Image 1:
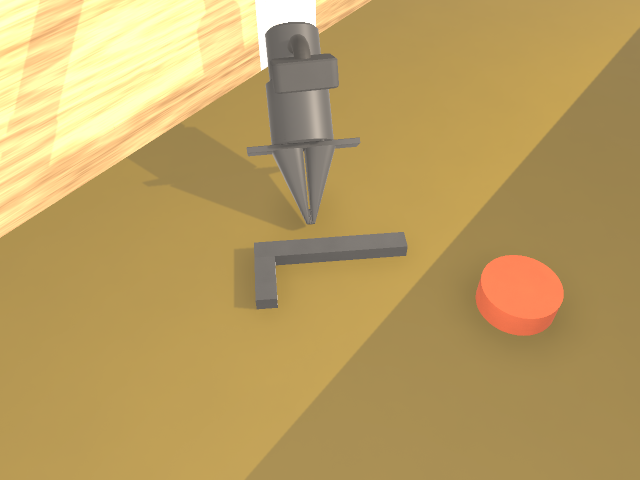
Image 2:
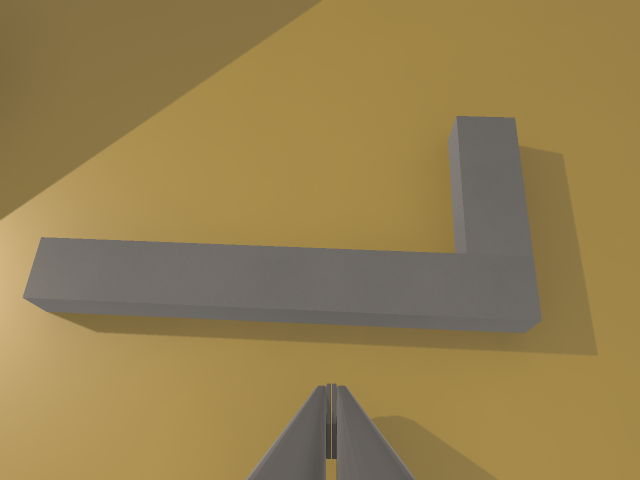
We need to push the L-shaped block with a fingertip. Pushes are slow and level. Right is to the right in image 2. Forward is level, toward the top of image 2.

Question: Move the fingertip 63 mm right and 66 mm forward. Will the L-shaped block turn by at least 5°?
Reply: Yes.

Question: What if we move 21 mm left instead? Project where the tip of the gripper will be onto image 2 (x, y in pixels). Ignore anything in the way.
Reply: (250, 400)

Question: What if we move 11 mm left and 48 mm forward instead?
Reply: (292, 235)

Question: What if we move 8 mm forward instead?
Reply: (331, 371)

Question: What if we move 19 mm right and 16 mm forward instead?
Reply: (399, 338)

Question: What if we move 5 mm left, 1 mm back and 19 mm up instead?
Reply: (309, 392)
